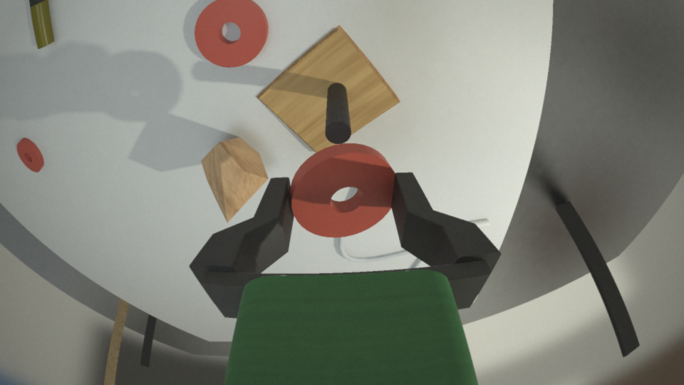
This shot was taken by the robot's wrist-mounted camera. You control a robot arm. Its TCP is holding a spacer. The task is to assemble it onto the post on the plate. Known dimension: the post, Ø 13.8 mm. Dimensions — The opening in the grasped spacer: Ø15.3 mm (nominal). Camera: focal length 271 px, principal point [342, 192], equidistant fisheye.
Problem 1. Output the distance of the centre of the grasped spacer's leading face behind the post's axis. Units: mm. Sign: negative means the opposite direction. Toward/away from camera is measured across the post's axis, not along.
14
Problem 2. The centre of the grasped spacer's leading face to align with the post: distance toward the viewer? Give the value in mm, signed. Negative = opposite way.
14
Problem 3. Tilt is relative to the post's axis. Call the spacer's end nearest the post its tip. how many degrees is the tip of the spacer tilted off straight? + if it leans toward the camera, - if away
-2°
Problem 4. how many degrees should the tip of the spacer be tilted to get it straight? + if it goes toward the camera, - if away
+2°
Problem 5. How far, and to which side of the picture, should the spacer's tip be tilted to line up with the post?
12° to the right
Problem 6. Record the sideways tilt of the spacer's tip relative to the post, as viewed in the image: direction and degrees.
Left, 12°
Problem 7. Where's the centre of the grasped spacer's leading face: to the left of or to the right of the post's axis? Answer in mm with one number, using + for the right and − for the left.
1
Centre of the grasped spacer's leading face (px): [342, 189]
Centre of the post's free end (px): [338, 133]
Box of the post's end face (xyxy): [325, 121, 351, 144]
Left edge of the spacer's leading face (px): [290, 197]
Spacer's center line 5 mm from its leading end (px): [345, 195]
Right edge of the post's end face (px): [351, 132]
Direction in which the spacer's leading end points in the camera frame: [-0.23, -0.62, 0.75]
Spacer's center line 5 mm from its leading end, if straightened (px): [342, 196]
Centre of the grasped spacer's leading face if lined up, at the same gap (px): [339, 165]
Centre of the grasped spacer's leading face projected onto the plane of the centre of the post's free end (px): [341, 154]
